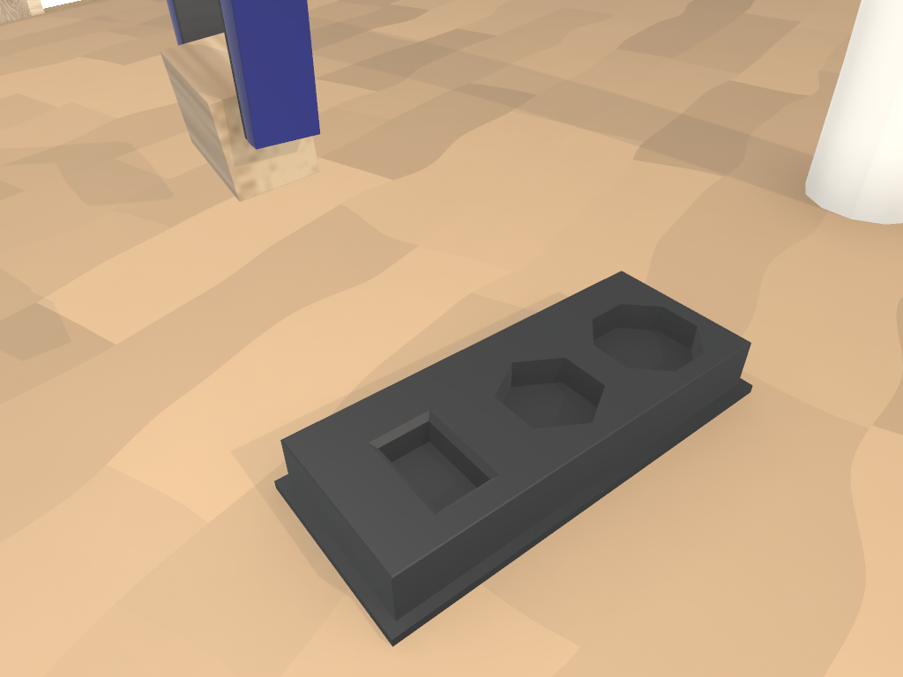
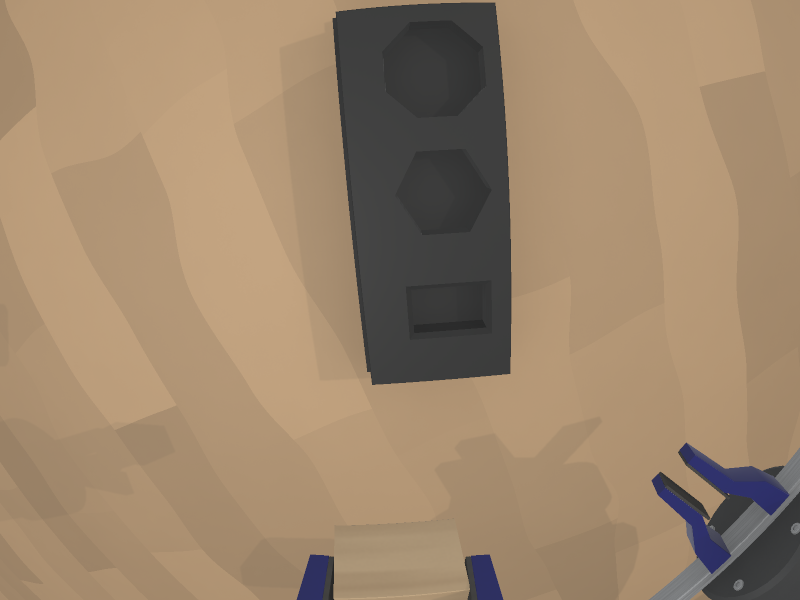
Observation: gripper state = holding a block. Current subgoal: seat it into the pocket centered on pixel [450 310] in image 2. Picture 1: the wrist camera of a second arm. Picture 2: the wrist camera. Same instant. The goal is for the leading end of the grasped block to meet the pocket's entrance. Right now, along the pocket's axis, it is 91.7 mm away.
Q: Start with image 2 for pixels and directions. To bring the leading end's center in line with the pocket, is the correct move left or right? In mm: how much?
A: Right, 24.5 mm

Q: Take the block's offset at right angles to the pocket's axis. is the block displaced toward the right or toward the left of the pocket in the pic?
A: toward the left

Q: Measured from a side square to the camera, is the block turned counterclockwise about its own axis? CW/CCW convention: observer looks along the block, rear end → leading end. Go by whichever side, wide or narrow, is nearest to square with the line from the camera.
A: No

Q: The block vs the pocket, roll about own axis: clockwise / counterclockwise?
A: Clockwise

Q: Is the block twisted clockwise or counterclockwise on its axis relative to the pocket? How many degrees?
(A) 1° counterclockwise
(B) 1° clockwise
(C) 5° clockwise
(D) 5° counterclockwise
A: C

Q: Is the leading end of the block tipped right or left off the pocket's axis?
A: Left

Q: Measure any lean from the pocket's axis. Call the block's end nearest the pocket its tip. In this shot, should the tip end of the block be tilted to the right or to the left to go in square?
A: It should be tilted to the right.

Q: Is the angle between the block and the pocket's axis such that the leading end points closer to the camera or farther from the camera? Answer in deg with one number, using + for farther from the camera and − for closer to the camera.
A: -7

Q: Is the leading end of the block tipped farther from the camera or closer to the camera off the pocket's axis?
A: Closer

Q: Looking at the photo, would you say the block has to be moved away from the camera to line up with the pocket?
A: No

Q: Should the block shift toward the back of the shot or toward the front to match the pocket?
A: Toward the front

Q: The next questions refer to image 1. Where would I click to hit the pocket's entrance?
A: (432, 458)

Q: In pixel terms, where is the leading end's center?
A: (253, 156)

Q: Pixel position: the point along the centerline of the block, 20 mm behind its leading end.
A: (227, 64)

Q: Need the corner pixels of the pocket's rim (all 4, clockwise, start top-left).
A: (377, 443), (428, 416), (490, 474), (437, 507)

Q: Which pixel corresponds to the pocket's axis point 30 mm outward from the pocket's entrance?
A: (429, 381)

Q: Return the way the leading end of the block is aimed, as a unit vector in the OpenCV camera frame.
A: [0.05, 0.70, 0.71]

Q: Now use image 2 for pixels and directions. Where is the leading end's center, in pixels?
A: (395, 543)

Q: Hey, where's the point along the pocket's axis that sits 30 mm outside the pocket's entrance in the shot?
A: (459, 340)

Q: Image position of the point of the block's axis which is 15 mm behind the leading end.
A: (400, 593)

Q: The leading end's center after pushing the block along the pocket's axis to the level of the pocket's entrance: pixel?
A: (397, 374)

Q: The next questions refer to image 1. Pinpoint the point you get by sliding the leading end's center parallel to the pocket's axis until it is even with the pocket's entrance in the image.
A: (311, 454)
